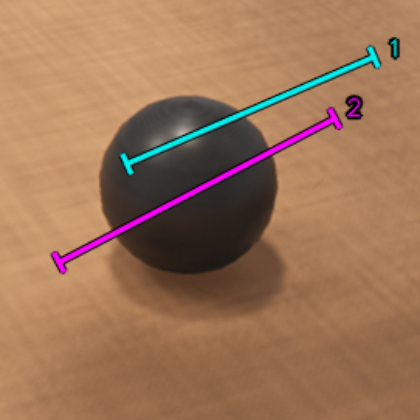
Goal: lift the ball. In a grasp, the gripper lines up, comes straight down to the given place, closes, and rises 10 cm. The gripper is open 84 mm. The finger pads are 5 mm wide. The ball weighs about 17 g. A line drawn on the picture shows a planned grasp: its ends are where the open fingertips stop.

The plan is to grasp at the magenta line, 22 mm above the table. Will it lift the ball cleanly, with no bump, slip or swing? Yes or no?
Yes
